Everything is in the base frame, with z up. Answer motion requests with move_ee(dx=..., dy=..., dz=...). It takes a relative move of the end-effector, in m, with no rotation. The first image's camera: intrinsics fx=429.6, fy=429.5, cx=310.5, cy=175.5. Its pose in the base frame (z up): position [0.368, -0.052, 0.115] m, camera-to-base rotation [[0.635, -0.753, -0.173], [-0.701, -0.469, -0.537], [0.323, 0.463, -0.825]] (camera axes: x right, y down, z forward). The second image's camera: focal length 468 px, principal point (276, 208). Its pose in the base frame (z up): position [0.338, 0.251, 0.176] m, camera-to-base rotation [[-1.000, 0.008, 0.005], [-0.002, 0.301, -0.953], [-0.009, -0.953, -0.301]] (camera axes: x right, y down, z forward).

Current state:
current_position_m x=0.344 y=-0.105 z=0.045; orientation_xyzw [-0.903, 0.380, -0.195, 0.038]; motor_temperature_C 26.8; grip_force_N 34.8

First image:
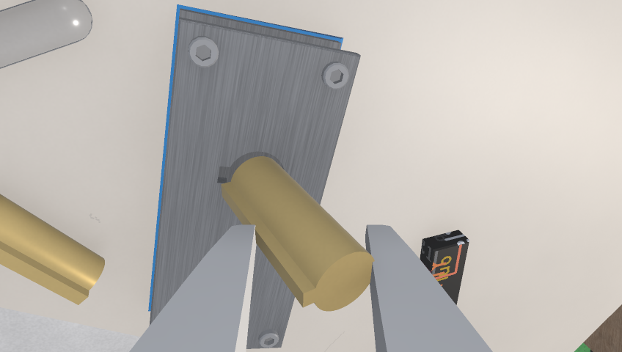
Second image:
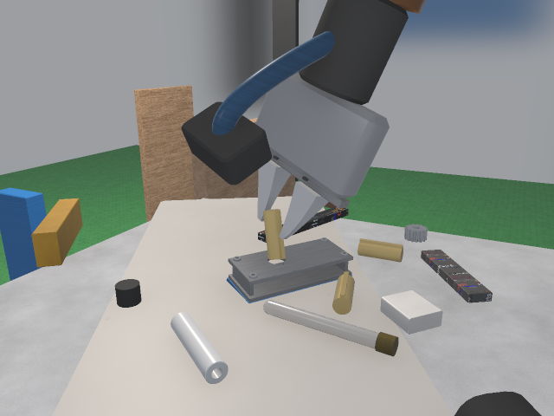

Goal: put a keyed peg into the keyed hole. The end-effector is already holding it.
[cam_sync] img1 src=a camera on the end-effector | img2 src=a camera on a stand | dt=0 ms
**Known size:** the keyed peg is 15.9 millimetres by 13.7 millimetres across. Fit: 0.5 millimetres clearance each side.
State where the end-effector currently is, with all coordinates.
x=0.344 y=-0.105 z=0.045
